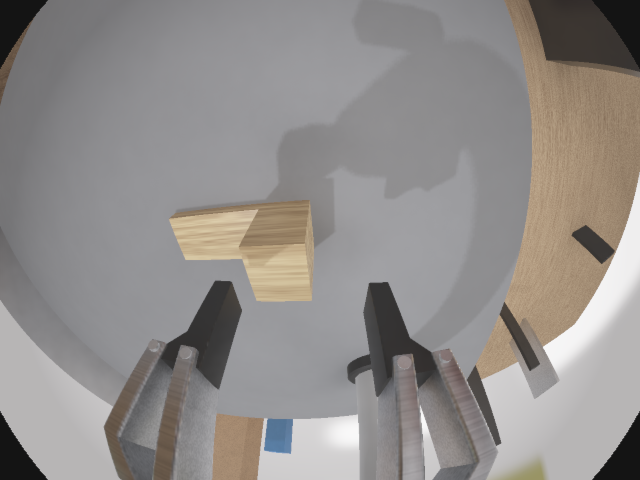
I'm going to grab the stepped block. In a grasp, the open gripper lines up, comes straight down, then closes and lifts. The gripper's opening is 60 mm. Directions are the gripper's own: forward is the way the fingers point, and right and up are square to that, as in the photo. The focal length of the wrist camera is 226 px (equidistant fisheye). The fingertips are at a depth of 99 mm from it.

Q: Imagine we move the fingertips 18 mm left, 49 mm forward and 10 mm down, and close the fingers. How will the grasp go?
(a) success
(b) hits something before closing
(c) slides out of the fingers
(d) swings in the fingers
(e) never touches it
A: a

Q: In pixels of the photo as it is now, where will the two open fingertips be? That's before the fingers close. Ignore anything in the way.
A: (236, 252) and (324, 253)

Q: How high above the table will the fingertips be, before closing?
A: 36 mm

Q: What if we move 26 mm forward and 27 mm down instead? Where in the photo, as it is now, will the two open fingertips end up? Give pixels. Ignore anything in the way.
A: (258, 296) and (354, 296)

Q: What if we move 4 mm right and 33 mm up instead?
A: (227, 239) and (385, 239)

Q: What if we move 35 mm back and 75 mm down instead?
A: (259, 411) and (353, 413)

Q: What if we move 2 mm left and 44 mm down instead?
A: (254, 345) and (352, 347)

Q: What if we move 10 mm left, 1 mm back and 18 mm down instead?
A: (228, 320) and (342, 324)

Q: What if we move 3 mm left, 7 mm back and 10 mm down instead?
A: (233, 321) and (359, 324)

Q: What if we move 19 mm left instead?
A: (203, 294) and (324, 299)

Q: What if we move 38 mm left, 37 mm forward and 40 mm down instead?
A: (216, 294) and (295, 298)
